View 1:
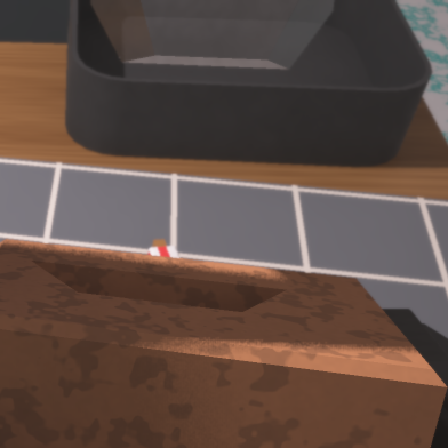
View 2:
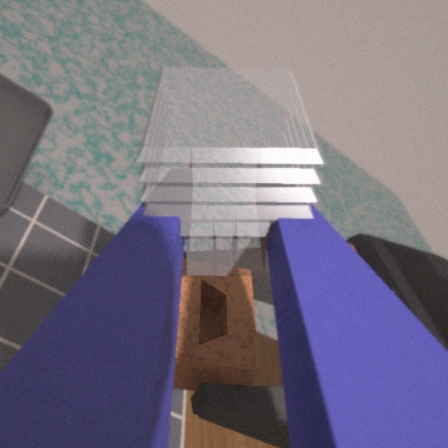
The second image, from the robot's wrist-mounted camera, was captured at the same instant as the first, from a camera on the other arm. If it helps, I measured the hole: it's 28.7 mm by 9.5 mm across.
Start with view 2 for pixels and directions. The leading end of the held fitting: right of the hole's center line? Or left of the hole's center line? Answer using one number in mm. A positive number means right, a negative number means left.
-3

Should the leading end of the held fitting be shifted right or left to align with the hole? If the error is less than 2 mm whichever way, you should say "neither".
Right

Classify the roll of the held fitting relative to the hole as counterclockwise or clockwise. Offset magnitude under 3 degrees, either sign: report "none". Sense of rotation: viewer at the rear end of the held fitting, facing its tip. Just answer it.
none

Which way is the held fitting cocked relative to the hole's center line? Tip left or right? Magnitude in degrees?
Right, 12 degrees

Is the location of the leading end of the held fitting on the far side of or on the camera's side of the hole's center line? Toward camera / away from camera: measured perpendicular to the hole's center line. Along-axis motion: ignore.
Far side

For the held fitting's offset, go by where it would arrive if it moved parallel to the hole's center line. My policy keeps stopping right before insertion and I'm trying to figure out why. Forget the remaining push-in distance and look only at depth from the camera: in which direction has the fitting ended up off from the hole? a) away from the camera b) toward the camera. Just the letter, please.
a

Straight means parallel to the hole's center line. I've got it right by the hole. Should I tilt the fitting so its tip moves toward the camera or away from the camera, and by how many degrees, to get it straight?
Tip toward the camera, 5°

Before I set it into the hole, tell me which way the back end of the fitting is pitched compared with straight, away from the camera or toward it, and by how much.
Toward the camera by 5°
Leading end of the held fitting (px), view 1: (207,61)
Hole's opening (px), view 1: (157,287)
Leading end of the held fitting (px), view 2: (224,256)
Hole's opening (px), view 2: (213,311)
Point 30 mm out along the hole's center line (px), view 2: (235,247)
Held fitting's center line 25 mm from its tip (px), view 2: (225,193)
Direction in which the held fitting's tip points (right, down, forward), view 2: [-0.02, 0.83, 0.56]
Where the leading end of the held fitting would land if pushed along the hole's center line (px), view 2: (207,306)
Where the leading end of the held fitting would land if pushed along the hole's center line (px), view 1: (172,283)
